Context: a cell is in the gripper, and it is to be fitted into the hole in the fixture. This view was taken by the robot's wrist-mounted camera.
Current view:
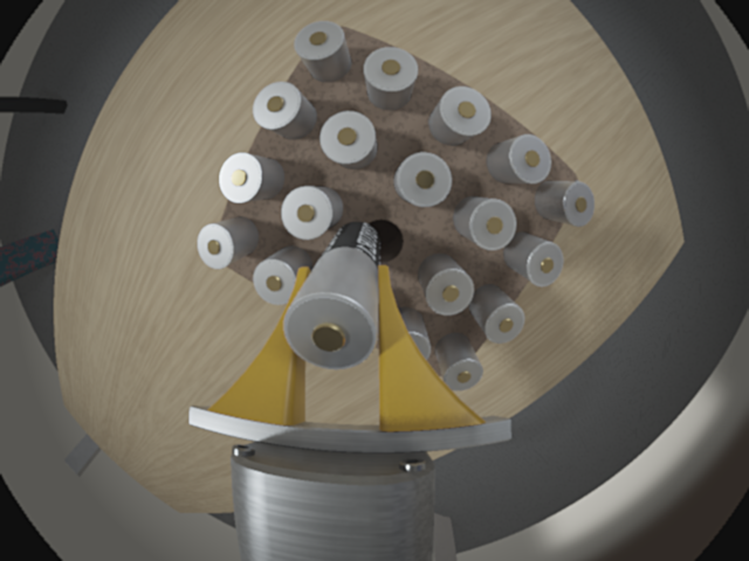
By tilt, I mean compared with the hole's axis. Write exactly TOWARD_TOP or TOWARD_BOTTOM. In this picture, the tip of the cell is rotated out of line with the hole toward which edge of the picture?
TOWARD_TOP

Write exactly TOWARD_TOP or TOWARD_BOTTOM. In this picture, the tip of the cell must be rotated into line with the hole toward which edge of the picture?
TOWARD_BOTTOM

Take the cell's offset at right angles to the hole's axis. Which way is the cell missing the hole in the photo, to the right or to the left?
It's missing it to the left.
